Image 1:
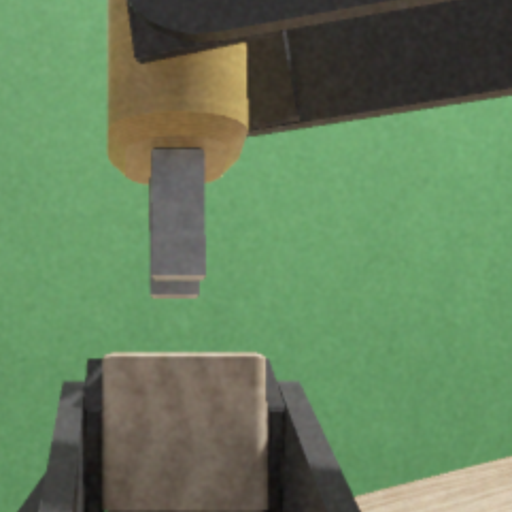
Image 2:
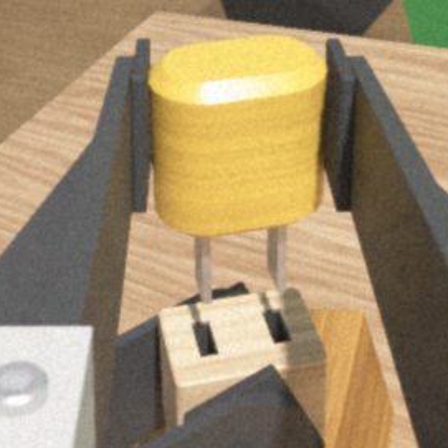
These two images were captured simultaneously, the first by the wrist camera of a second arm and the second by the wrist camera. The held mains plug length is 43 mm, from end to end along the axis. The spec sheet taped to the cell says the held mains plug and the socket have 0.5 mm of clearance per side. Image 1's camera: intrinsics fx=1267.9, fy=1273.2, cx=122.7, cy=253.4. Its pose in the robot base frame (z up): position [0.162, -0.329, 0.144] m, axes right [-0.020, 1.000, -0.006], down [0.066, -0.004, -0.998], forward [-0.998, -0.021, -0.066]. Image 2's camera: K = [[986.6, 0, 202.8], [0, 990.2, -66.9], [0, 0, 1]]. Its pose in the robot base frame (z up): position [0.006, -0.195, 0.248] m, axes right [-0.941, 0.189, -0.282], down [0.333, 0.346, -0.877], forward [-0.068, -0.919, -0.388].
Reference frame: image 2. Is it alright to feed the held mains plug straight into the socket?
Yes. It's lined up and straight, so slide it straight in.
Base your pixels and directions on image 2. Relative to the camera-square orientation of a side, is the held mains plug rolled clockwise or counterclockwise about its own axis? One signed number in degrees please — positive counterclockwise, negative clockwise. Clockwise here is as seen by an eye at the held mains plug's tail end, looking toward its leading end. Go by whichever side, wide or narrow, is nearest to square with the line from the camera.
+13.6
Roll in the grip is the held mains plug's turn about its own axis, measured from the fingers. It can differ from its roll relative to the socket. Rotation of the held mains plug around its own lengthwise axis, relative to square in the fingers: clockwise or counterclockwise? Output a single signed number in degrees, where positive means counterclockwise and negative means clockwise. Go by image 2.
+11.7
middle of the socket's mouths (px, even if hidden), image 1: (179, 366)
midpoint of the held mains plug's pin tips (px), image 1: (176, 289)
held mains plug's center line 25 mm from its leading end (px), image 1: (174, 92)
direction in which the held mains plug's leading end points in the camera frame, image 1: [0.00, 0.98, -0.20]
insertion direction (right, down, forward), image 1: [0.00, 0.98, -0.20]
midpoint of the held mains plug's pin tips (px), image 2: (240, 286)
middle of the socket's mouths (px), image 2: (240, 332)
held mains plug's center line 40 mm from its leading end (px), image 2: (237, 77)
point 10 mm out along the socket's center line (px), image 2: (240, 285)
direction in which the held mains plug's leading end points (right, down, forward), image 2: [0.02, 0.93, 0.36]
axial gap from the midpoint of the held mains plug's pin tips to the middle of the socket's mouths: 9.4 mm
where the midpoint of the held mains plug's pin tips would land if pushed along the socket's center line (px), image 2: (240, 331)
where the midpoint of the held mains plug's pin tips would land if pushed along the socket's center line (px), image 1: (177, 366)
